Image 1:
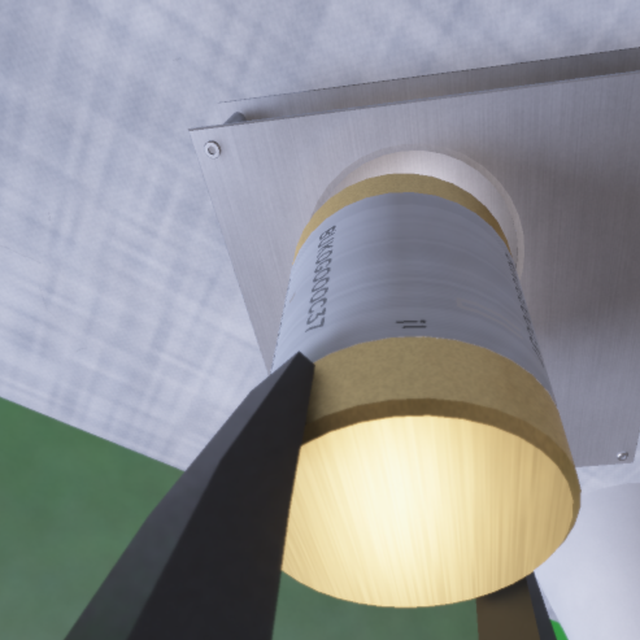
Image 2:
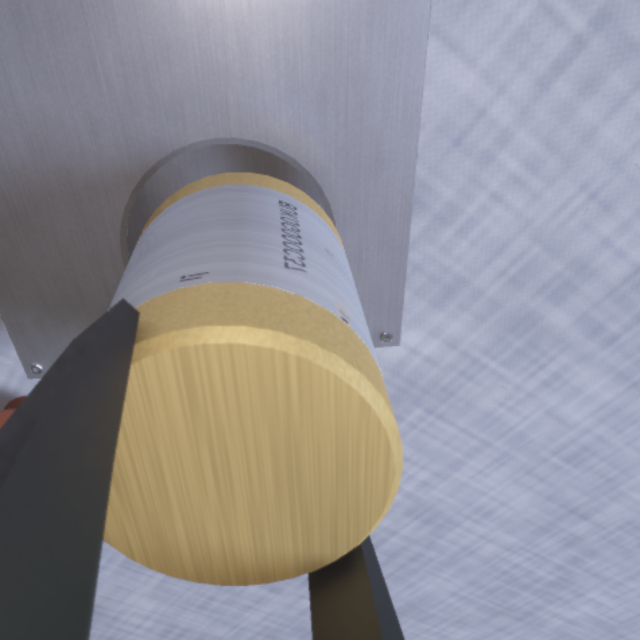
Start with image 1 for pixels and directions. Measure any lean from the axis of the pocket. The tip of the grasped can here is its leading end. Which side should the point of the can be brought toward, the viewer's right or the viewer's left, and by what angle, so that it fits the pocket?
The viewer's right, 1.8°
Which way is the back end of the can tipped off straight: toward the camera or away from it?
The back end is tipped away from the camera.
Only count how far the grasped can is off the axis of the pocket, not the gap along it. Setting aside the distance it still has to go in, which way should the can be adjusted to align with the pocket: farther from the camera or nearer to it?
Farther
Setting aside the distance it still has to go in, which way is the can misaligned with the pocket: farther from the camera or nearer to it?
Nearer
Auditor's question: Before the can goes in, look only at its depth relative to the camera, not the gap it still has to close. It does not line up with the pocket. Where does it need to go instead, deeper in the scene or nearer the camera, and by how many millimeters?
Deeper in the scene, 1.4 mm
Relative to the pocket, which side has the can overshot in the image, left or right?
Left
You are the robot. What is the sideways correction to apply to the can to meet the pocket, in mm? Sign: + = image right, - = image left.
+3.6 mm
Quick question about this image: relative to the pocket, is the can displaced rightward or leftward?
It's displaced leftward.
